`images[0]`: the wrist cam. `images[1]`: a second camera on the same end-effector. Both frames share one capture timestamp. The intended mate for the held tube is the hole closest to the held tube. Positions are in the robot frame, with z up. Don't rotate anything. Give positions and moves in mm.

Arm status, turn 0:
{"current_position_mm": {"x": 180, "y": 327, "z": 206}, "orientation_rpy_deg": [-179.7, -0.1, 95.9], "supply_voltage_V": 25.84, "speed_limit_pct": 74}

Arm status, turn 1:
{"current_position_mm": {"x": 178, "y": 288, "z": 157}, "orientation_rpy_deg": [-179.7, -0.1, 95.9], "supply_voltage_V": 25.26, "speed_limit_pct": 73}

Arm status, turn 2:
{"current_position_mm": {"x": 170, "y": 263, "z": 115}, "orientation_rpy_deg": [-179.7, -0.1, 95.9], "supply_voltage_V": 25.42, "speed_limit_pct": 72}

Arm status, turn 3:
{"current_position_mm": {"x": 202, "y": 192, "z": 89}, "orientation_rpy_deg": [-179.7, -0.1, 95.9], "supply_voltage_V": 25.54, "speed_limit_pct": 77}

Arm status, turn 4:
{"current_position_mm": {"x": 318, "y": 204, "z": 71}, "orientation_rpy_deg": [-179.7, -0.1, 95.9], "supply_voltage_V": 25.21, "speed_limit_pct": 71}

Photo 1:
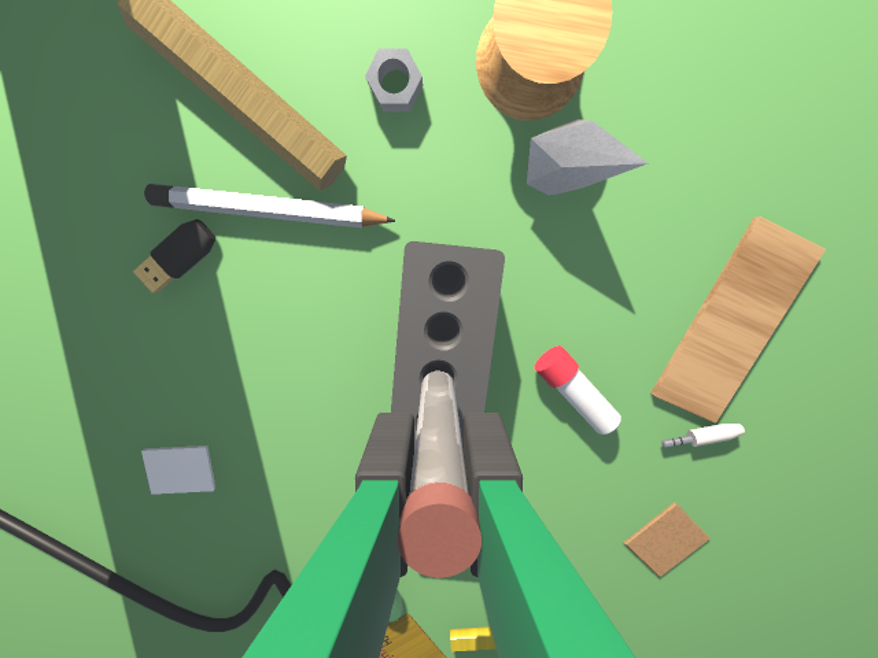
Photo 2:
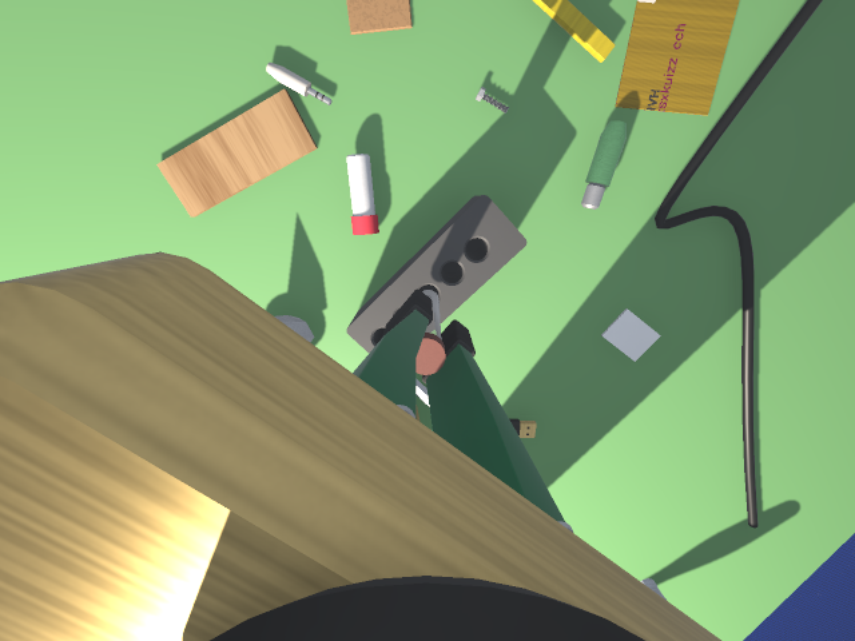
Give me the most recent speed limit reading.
71%
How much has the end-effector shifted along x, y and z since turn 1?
{"x": 140, "y": -84, "z": -86}
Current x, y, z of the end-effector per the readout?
{"x": 318, "y": 204, "z": 71}
